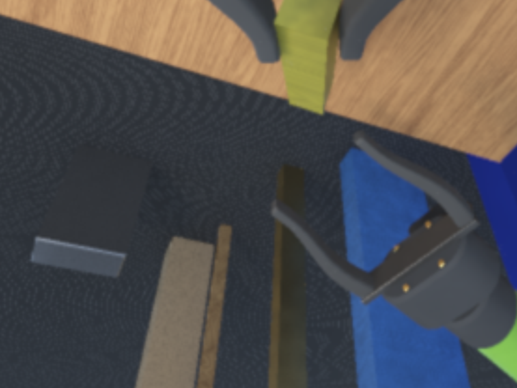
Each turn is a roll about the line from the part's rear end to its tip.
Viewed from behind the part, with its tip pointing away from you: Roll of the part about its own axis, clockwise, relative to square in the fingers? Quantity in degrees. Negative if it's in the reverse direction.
20
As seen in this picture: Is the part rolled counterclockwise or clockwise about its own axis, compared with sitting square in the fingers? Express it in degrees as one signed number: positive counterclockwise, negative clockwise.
-20
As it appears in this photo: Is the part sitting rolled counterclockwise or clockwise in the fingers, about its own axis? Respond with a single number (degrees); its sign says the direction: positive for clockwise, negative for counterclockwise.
20
